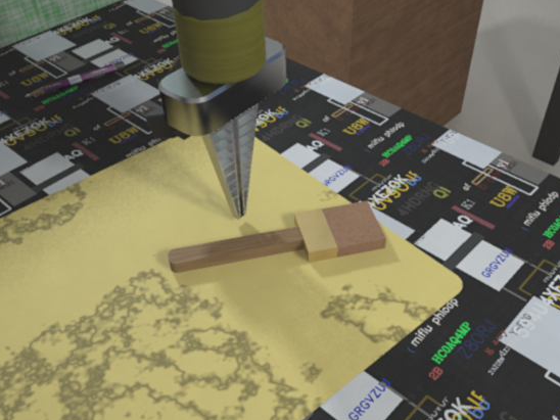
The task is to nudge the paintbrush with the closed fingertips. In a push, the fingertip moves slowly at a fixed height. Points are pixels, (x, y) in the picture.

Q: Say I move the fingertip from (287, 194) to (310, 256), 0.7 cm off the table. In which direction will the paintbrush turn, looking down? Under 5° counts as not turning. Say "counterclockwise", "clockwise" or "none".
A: clockwise
